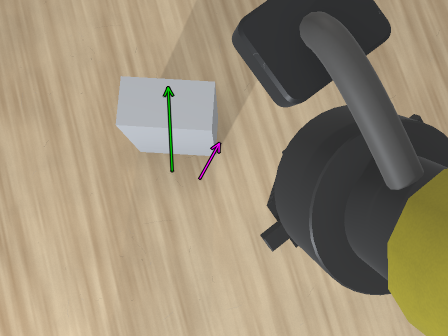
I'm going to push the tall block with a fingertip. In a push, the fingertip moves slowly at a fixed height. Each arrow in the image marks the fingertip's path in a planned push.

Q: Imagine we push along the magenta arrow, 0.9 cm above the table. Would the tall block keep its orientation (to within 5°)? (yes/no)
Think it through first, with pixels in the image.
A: The push goes from (199, 178) to (219, 143).
In the image, it goes mostly up.
The center of mass is at (173, 120). Projected to the push's height, it's at (178, 132).
The push's line passes right of the center of mass.
Pushing up, right of the center of mass, turns it counterclockwise.
Answer: no
